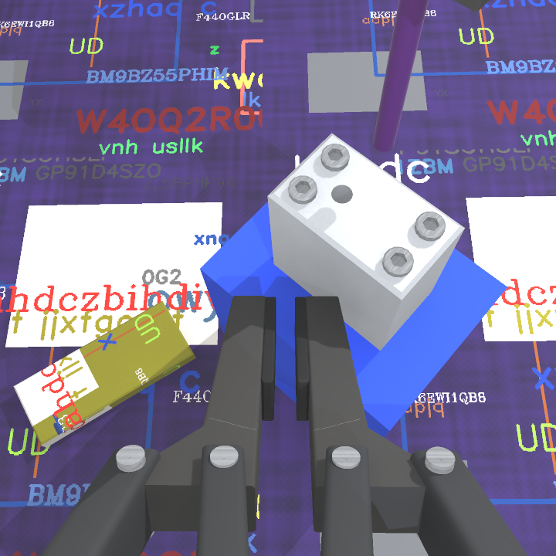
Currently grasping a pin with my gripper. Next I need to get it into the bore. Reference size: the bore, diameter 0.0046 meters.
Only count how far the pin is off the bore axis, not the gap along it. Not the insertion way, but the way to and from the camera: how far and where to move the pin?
7 mm closer to the camera

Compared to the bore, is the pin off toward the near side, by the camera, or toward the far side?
Toward the far side, 7 mm.

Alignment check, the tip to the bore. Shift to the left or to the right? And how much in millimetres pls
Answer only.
left, 7 mm

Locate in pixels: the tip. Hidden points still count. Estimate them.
[383, 142]

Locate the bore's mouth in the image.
[342, 194]

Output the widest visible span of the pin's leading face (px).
22 px

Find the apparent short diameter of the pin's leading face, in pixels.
18 px

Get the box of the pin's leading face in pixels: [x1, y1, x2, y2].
[372, 133, 394, 151]

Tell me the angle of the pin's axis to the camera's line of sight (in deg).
35°

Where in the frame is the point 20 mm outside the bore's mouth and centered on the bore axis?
[348, 140]

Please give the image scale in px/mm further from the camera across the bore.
4.0

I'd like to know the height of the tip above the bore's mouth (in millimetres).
10 mm

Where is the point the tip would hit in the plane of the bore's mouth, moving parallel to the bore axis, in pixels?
[377, 170]

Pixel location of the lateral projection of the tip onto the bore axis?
[345, 168]

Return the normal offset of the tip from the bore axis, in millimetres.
10 mm
